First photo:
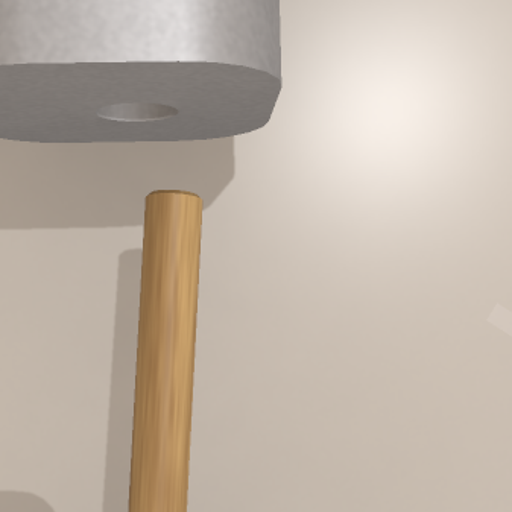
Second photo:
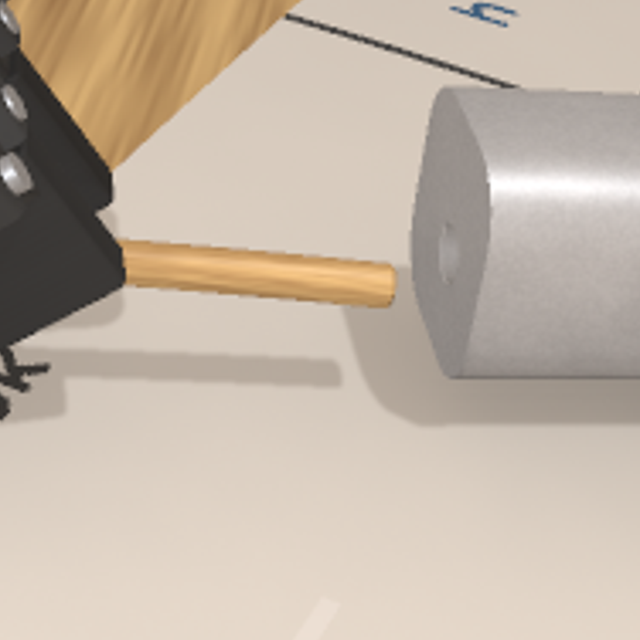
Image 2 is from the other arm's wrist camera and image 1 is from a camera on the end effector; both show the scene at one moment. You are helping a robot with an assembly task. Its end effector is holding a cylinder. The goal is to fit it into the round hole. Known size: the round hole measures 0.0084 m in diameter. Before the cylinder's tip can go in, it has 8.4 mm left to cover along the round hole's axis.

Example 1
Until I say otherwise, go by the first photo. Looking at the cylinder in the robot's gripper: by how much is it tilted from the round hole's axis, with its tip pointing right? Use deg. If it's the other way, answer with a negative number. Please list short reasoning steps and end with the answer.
Tip at (174, 195)
30 mm back along its center line: (159, 473)
If it were straight, that would be at (181, 472)
The difference has a component of 21.8 px left
At about 9.36 px/mm, that's 21.8 / 9.36 = 2.3 mm
Its rear end leans asin(2.3 / 30) = 4° that way, so its tip points right
So: 4
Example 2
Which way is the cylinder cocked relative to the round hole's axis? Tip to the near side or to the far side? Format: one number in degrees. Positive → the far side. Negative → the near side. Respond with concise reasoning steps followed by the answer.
If it were straight, the cylinder would be seen about 81° from end-on
It's seen about 78° from end-on
Its rear end leans 81 - 78 = 3° to the near side, so its tip points to the far side
So: 3
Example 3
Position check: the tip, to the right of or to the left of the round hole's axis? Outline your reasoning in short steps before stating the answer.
Tip at (174, 195), round hole at (137, 112)
Gap along the axis ≈ 8.4 mm
Pushed straight in, it lands at (172, 117)
Its miss has a component of 35.3 px right
Scale that way ≈ 9.38 px/mm
Offset = 35.3 / 9.38 = 3.8 mm
So: Right
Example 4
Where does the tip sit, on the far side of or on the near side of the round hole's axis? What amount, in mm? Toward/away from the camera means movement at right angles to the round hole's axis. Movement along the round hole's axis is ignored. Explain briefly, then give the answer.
The first photo: tip at (174, 195), round hole at (137, 112)
The second photo: tip at (391, 286), round hole at (448, 254)
Let g be the gap along the axis, d the offset away from the first photo's camera, and s the offset to the right in the first photo
s ≈ 3.8 mm
In the first photo it looks 8.8 mm out along the axis: 0.98 g + 0.22 d = 8.8
In the second photo it looks 4.4 mm across the axis (down is positive): 0.8 d + 0.6 s = 4.4
Solving: g = 8.4 mm, d = 2.7 mm
So: 2.7 mm to the far side
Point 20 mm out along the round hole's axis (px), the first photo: (141, 301)
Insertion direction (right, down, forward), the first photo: [-0.02, -1.00, 0.01]
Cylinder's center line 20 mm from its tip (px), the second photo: (244, 272)
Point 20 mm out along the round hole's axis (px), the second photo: (304, 253)
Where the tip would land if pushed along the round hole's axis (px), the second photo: (451, 286)
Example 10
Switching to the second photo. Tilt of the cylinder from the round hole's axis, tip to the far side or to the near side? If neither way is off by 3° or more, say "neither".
neither
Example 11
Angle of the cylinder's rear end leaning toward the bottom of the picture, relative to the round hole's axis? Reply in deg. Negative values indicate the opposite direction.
-5
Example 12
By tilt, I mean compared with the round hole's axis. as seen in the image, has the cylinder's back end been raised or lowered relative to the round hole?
it's been raised.
